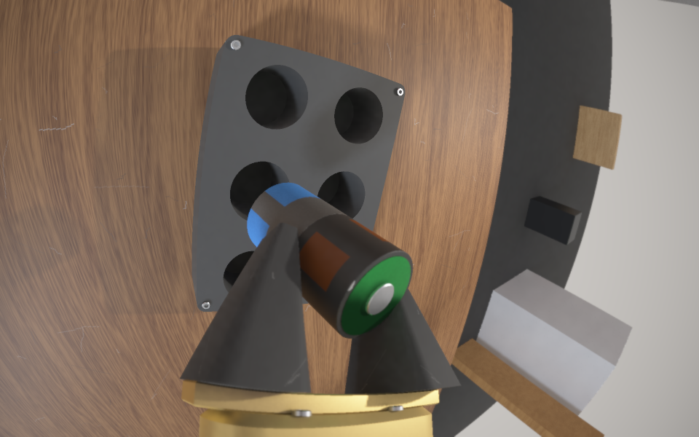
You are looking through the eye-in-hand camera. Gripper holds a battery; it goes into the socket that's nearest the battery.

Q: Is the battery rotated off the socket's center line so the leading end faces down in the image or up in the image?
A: Up
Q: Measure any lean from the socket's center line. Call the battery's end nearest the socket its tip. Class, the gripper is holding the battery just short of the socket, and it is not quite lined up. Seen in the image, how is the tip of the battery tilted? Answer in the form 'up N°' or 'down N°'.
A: up 6.9°
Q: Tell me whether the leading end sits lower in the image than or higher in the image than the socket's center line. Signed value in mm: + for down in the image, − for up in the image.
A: 2
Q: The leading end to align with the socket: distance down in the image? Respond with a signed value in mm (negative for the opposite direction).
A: -2
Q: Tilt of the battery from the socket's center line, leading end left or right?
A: Left
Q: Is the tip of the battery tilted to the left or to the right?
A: The tip is tilted to the left.
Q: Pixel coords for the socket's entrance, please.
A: [260, 192]
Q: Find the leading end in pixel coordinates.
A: [281, 217]
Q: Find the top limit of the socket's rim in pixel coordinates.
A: [258, 161]
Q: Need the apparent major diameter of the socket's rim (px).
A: 63 px
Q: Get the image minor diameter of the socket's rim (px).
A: 58 px
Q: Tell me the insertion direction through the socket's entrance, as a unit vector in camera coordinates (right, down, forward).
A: [-0.51, -0.34, 0.79]
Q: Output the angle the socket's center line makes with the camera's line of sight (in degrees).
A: 21.7 degrees
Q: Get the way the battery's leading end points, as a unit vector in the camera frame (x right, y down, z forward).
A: [-0.64, -0.41, 0.65]
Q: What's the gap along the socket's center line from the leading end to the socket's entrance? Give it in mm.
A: 35 mm
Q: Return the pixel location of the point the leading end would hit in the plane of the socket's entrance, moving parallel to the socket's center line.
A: [260, 196]
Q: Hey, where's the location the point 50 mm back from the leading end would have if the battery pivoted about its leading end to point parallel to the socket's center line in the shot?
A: [334, 272]
